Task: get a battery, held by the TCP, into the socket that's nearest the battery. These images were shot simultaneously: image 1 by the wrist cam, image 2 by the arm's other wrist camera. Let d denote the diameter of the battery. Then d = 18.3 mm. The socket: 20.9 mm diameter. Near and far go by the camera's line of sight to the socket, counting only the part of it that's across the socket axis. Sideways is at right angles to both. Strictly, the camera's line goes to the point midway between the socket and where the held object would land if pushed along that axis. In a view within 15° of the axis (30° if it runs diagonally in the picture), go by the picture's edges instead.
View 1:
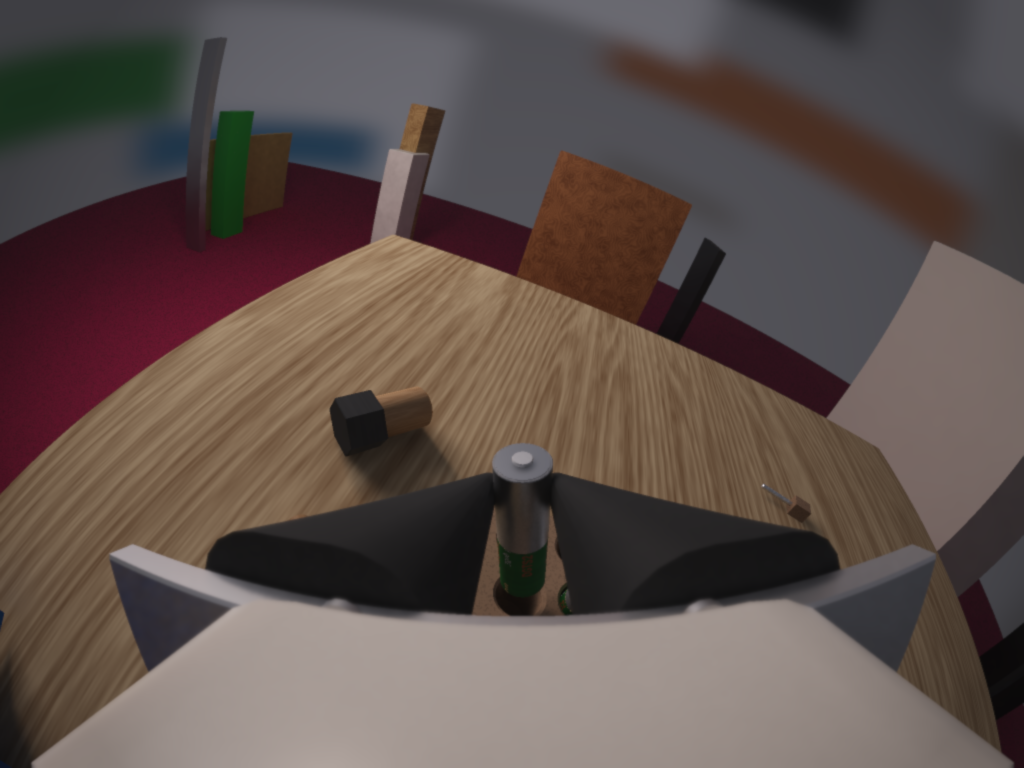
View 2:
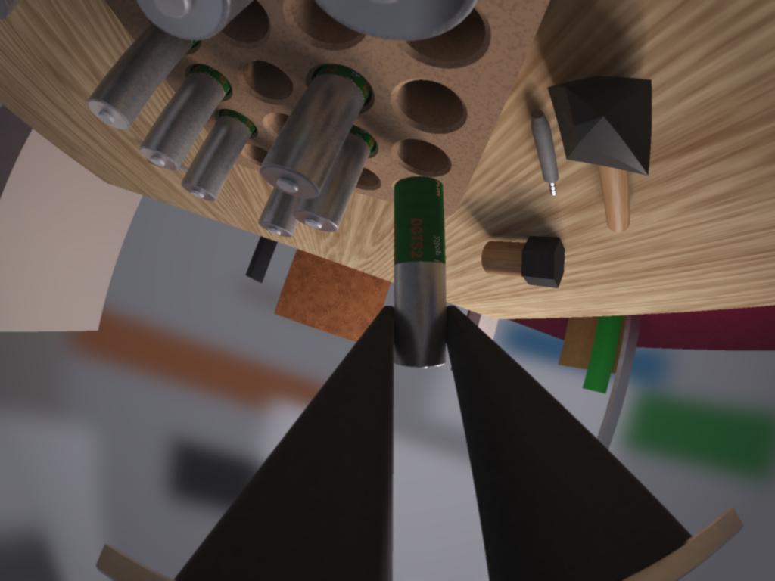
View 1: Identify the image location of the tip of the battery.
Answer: (522, 579)
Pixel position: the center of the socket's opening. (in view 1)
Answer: (520, 595)
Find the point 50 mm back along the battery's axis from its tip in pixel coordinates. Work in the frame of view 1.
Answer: (522, 496)
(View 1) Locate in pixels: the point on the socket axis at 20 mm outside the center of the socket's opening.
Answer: (535, 575)
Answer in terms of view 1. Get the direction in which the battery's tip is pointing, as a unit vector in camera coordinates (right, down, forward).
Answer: [0.00, 0.86, 0.50]
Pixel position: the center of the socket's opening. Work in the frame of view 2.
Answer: (420, 159)
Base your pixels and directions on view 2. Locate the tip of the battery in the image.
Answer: (418, 185)
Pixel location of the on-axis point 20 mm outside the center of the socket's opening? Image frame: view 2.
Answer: (405, 202)
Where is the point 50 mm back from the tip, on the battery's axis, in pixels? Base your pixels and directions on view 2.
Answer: (420, 320)
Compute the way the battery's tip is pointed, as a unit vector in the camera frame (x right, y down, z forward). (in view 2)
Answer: [0.00, -1.00, 0.07]
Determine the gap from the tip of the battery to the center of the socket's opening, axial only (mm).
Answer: 10.1 mm
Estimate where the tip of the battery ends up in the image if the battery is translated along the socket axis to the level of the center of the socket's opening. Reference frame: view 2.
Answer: (425, 164)
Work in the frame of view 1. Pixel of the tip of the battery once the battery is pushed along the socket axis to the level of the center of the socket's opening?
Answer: (515, 588)
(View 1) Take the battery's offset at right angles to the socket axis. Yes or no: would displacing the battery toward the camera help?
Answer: Yes
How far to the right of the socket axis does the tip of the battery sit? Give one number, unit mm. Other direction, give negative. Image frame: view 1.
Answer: -3.4
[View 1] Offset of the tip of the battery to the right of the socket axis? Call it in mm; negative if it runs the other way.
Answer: -3.4
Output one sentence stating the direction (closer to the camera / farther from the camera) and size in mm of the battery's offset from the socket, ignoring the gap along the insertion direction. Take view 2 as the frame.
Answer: The battery is 2.7 mm farther from the camera.
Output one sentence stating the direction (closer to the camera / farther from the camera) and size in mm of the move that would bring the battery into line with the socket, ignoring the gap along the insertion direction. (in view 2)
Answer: Move it 2.7 mm closer to the camera.
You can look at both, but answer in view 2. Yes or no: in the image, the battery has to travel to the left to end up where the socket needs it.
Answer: Yes
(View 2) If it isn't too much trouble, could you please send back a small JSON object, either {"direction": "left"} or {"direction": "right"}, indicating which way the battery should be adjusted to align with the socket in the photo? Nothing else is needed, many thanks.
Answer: {"direction": "left"}
